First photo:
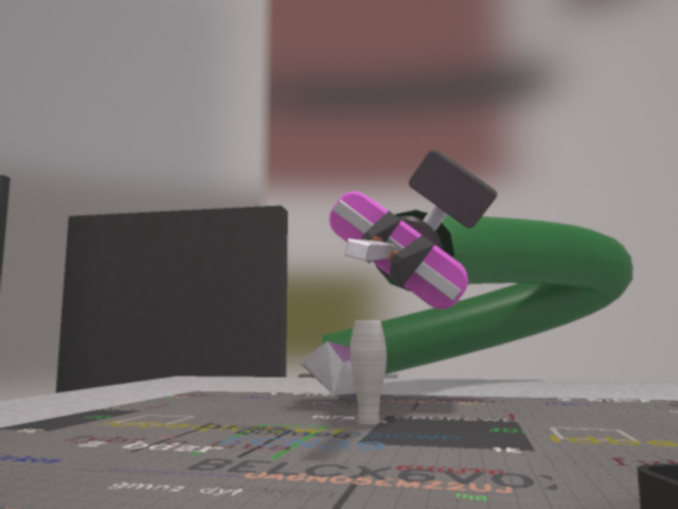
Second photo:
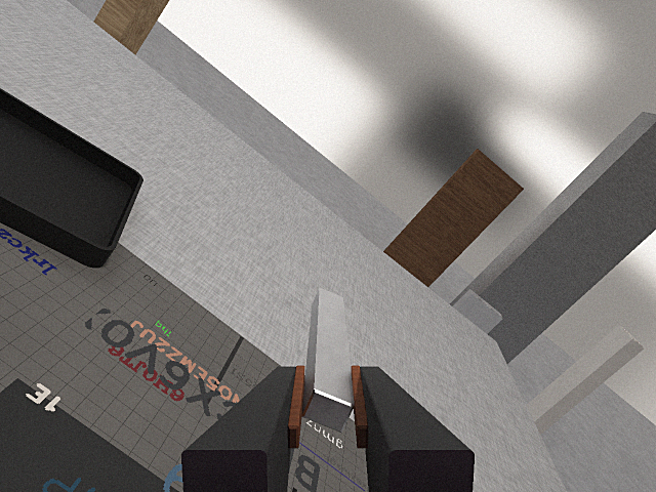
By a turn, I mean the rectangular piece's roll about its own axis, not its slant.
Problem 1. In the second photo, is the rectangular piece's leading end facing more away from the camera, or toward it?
away
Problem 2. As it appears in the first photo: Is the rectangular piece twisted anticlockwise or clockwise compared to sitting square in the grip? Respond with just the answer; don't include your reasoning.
anticlockwise
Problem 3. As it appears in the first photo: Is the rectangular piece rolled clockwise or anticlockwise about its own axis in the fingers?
anticlockwise
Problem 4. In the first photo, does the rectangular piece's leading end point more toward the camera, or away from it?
toward
